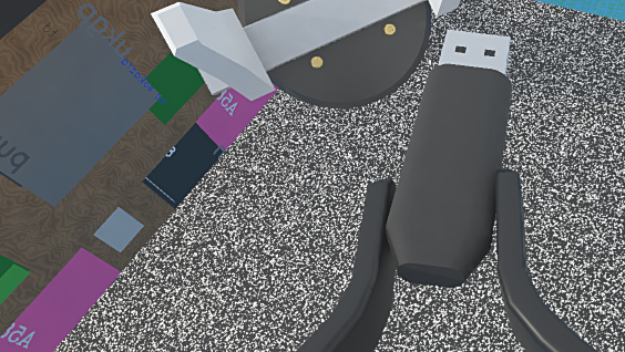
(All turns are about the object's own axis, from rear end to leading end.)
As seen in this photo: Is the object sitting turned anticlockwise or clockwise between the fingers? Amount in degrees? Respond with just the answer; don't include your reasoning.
10 degrees clockwise
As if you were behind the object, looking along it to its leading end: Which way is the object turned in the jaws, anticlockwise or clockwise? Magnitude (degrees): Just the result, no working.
10 degrees clockwise
